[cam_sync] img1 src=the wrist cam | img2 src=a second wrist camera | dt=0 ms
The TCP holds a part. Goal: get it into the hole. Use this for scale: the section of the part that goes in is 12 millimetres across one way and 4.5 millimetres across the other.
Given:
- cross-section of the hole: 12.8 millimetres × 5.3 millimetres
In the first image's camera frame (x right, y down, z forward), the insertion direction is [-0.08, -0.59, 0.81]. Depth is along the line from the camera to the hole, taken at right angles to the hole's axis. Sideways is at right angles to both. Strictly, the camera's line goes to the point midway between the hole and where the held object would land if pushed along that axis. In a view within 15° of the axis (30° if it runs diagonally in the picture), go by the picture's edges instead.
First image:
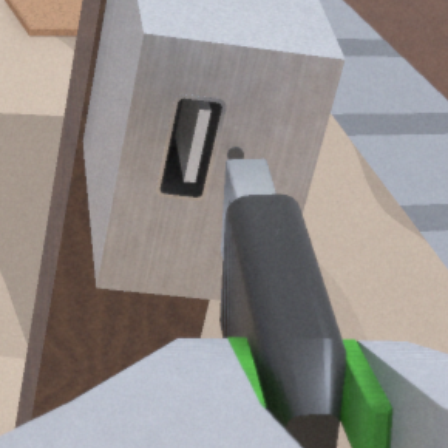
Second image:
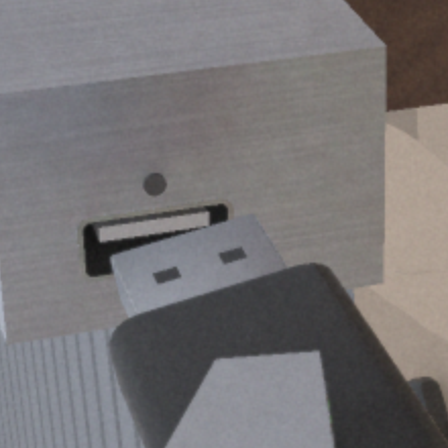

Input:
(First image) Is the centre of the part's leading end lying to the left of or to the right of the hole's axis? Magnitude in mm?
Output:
right, 4 mm

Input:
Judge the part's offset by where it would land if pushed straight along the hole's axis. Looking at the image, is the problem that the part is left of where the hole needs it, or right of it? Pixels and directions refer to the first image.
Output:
It's right of it.

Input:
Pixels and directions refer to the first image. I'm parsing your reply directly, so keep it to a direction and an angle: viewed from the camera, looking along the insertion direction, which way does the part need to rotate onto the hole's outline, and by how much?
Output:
clockwise 9°

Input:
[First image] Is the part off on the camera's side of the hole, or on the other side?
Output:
the other side

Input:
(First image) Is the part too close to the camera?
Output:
No.

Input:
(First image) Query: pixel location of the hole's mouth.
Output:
[190, 149]

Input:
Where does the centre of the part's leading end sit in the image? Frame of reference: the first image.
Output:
[243, 205]

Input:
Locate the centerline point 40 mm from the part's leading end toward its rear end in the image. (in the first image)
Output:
[303, 438]

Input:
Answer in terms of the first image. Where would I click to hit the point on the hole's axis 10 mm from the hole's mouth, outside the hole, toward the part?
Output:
[199, 192]

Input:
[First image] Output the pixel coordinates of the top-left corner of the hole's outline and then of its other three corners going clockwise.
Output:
[178, 97], [223, 103], [201, 198], [158, 193]

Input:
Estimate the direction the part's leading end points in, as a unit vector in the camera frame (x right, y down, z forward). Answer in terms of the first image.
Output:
[-0.08, -0.59, 0.81]

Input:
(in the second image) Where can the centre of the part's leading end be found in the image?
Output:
[187, 256]

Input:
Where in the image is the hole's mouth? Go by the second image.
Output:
[157, 240]

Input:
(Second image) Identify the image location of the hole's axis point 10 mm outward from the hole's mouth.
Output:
[185, 294]

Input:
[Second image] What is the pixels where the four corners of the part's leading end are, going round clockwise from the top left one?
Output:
[108, 254], [253, 211], [263, 258], [121, 302]

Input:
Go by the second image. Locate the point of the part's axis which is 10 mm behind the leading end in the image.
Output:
[220, 316]

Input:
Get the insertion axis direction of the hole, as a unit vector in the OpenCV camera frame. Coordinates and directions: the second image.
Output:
[-0.33, -0.44, 0.83]

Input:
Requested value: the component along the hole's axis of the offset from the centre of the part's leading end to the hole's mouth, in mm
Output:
12 mm

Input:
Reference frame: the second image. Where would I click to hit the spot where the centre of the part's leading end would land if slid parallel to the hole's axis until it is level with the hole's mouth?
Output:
[152, 192]

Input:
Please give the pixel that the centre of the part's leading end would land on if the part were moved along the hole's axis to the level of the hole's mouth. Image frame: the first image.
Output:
[229, 152]
